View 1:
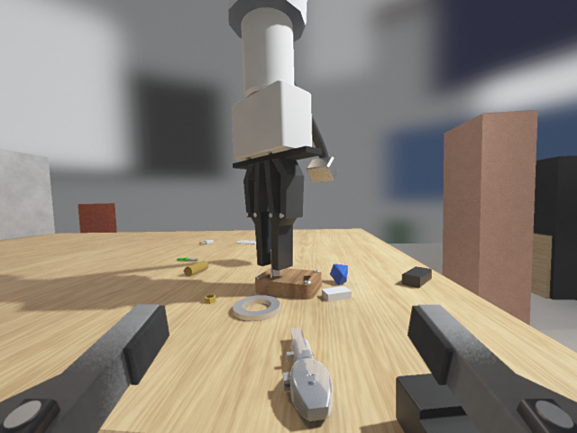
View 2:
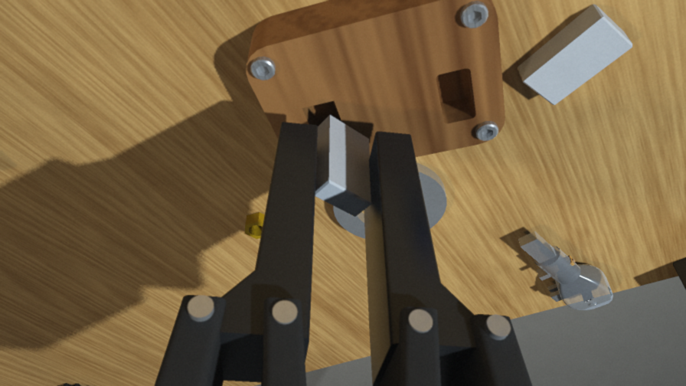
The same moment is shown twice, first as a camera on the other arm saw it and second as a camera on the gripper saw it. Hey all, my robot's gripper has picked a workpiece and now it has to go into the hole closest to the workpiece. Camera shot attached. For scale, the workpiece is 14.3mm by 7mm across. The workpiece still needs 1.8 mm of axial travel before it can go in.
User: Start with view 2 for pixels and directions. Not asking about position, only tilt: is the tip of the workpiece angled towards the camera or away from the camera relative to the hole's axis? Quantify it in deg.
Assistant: 0°
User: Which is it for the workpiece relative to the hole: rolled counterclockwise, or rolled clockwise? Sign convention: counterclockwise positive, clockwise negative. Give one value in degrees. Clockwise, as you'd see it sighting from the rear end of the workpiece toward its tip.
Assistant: 35
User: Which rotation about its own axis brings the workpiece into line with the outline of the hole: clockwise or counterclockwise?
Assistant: Clockwise
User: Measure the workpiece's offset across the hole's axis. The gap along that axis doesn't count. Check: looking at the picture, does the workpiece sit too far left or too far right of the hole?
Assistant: Too far right
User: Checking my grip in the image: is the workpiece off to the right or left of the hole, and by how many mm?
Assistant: Right, 4.4 mm
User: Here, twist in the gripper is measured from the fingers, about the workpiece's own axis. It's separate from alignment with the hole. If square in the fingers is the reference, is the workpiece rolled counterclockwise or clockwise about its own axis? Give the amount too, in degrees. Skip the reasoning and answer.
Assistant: 31° clockwise
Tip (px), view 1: [275, 274]
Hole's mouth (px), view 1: [272, 275]
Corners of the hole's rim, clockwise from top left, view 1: [265, 277], [272, 272], [279, 273], [273, 277]
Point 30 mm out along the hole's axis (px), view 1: [272, 248]
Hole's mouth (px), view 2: [326, 126]
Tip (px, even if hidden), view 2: [342, 133]
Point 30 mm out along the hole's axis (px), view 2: [325, 205]
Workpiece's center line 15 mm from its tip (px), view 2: [342, 170]
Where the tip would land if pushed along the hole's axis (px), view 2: [342, 128]
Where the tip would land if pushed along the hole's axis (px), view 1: [275, 276]
